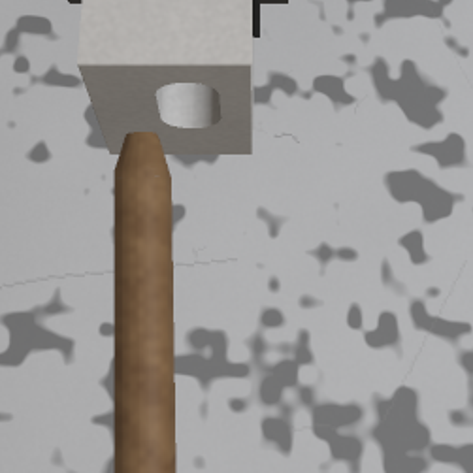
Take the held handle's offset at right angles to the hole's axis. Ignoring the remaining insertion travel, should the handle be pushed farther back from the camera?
Yes.
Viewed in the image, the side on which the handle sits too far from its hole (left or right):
Left
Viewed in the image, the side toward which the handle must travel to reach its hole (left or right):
Right
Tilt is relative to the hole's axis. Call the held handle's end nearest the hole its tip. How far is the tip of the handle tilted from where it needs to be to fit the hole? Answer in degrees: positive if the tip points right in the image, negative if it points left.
-3°
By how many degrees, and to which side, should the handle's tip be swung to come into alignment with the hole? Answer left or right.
3 degrees, right
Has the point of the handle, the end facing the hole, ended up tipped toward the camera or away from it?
Toward the camera
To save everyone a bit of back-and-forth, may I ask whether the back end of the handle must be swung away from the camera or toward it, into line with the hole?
Toward
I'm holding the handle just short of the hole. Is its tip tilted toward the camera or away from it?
Toward the camera.
